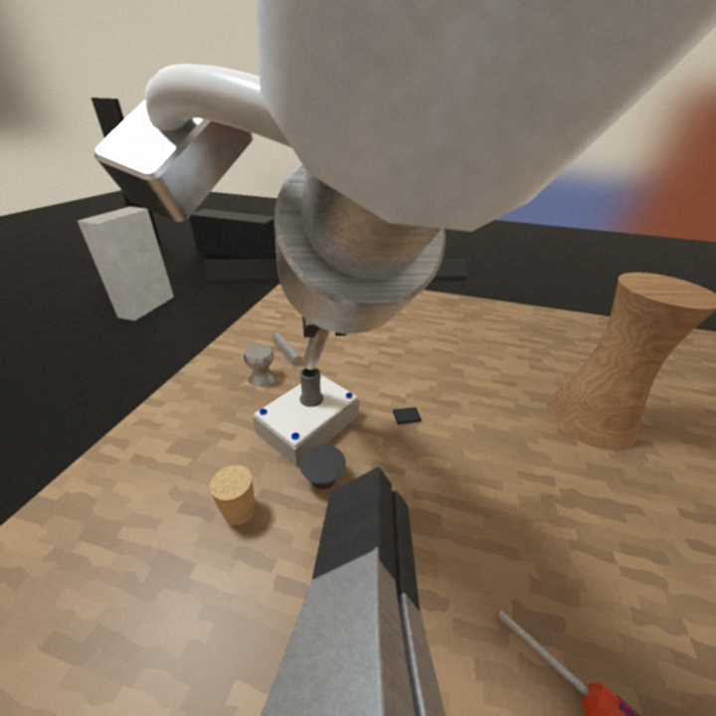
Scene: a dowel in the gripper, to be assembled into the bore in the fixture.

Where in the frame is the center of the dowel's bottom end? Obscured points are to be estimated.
(309, 363)
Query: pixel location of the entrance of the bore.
(310, 372)
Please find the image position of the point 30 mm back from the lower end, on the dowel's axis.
(318, 337)
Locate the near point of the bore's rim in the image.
(310, 377)
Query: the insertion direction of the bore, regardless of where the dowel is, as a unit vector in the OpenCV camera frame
[-0.03, 0.81, 0.58]
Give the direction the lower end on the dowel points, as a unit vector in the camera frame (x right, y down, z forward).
[-0.32, 0.67, 0.67]
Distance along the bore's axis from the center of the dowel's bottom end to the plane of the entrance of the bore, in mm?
9.1 mm
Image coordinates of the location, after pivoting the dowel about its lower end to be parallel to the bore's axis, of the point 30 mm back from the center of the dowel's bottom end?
(307, 331)
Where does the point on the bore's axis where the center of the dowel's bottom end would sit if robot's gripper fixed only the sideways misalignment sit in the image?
(309, 363)
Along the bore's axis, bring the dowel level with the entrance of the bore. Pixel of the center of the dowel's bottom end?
(310, 372)
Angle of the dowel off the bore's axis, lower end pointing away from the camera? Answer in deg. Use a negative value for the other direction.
+12
